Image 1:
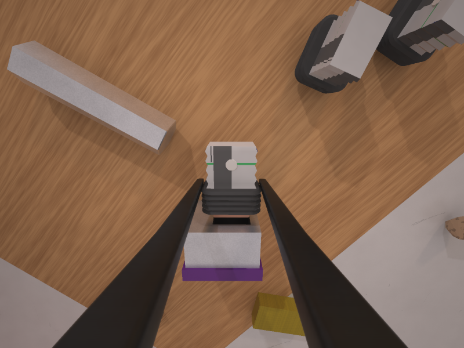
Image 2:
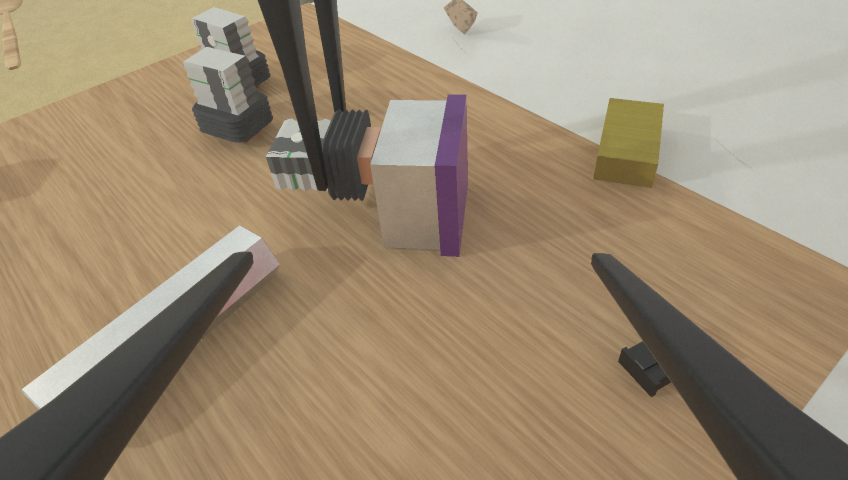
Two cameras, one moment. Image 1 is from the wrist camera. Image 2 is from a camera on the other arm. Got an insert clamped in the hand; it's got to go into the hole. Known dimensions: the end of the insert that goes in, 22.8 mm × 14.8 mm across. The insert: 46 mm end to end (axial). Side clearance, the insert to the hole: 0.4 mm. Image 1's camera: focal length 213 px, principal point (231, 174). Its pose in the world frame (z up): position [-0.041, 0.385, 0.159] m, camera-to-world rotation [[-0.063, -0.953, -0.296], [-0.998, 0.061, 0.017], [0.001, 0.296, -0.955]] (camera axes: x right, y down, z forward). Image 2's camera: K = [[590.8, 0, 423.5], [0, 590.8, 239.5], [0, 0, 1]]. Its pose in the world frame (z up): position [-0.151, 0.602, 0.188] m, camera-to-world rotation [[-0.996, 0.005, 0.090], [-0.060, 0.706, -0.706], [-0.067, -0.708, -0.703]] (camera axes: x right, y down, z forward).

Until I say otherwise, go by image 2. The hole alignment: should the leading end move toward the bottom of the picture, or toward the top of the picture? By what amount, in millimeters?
0.1 mm up
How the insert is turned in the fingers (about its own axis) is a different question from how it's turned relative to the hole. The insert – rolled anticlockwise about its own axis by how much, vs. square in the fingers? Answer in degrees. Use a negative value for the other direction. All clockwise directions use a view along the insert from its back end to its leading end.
0
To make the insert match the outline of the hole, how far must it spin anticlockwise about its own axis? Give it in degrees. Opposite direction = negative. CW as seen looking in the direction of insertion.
0
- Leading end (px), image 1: (231, 212)
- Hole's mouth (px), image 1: (231, 218)
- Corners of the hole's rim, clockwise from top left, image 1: (215, 212), (248, 212), (250, 224), (213, 224)
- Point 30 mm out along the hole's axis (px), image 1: (231, 175)
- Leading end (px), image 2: (378, 155)
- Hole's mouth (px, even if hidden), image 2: (387, 155)
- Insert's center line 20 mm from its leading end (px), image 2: (334, 154)
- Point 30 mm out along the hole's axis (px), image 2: (322, 154)
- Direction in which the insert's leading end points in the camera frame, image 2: [0.99, 0.04, -0.14]
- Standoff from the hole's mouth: 4.4 mm
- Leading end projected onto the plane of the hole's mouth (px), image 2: (387, 155)
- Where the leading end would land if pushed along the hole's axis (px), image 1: (231, 218)
